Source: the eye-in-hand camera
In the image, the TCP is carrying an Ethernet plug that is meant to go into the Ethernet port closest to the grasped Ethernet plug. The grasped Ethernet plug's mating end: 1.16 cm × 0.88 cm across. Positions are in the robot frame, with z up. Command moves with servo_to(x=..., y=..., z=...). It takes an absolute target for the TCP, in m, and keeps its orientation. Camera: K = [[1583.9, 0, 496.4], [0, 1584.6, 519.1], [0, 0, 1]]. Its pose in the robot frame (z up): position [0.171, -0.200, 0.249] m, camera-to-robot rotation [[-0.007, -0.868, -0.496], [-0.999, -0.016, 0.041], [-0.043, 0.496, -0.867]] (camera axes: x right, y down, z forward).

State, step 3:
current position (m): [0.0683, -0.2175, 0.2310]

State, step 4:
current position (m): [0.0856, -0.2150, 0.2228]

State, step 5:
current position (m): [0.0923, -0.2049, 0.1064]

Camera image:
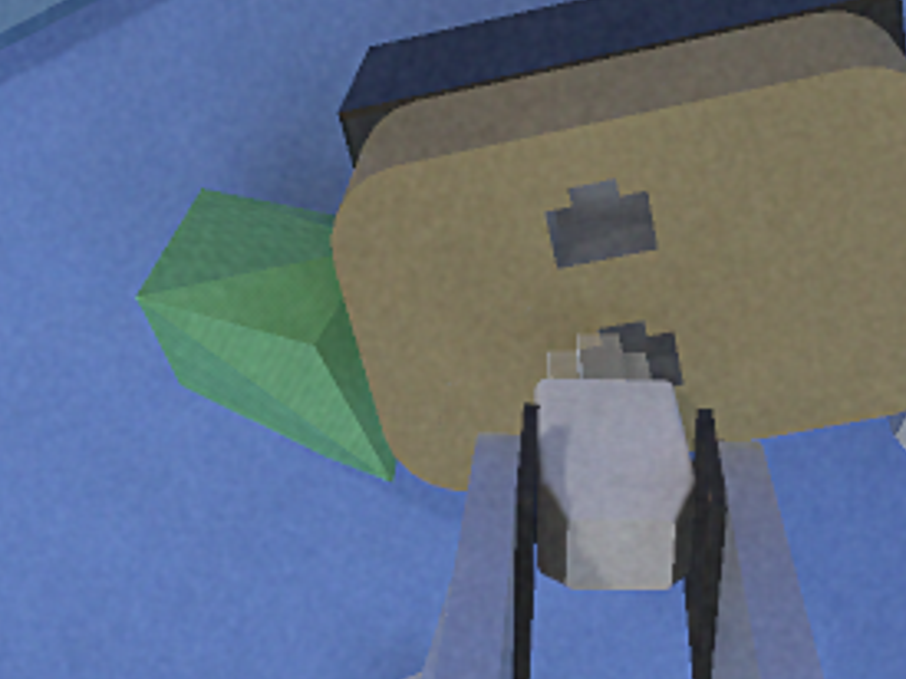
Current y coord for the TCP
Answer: -0.2049
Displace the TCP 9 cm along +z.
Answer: servo_to(x=0.0923, y=-0.2049, z=0.1964)
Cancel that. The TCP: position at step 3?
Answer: [0.0683, -0.2175, 0.2310]
